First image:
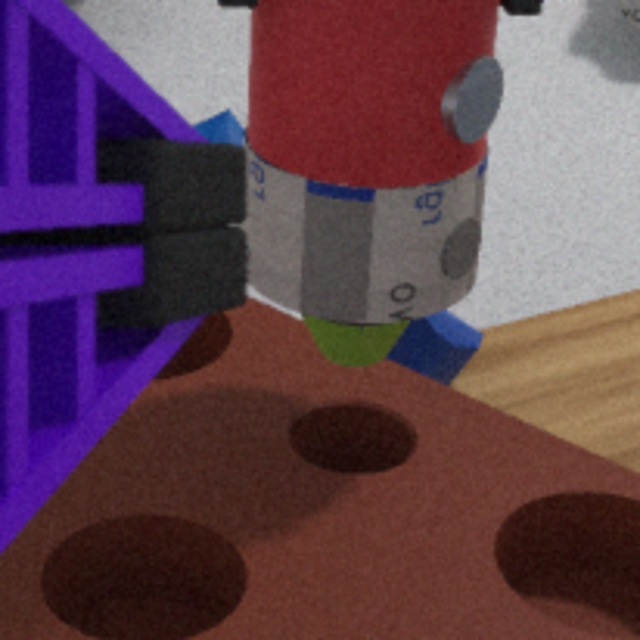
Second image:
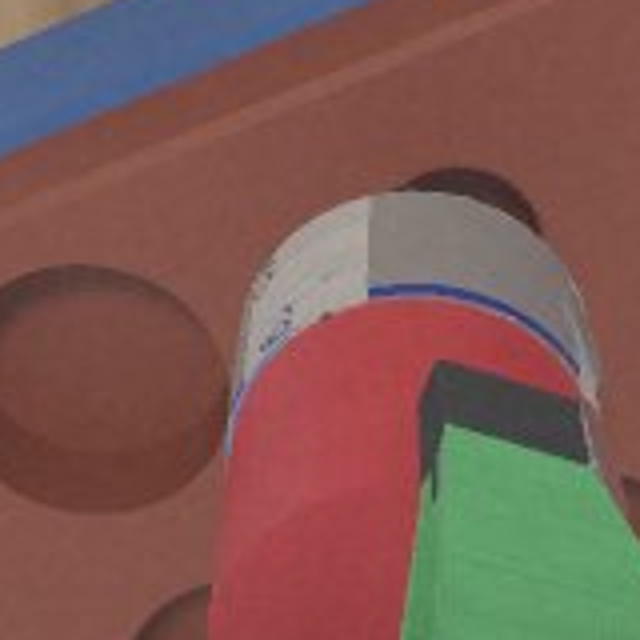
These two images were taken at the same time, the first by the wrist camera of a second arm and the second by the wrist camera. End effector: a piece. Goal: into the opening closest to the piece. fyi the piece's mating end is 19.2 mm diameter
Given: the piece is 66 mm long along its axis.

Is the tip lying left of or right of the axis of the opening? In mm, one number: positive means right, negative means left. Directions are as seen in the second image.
-5
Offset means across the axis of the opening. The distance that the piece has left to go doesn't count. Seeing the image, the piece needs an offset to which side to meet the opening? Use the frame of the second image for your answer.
The right
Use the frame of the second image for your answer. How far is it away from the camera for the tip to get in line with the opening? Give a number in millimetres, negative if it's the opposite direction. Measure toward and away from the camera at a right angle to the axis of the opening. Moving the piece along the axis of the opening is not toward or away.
+2
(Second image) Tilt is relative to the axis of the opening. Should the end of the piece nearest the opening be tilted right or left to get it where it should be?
left
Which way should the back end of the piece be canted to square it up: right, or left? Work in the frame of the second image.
It should be canted right.
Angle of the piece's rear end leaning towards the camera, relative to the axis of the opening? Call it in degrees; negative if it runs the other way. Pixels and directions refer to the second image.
-1
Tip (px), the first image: (353, 349)
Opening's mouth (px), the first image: (351, 435)
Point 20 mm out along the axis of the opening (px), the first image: (363, 323)
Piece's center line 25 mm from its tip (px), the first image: (363, 203)
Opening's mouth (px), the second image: (454, 252)
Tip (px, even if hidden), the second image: (413, 285)
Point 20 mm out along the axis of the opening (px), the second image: (462, 336)
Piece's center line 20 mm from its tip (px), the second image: (413, 379)
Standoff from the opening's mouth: 12 mm
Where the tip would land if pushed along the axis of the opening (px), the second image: (410, 235)
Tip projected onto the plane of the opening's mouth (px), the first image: (347, 416)
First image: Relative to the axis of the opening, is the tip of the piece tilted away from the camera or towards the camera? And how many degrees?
1° towards
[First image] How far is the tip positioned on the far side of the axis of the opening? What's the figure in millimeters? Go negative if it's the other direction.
+5
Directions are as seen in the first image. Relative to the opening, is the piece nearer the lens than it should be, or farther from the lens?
Farther
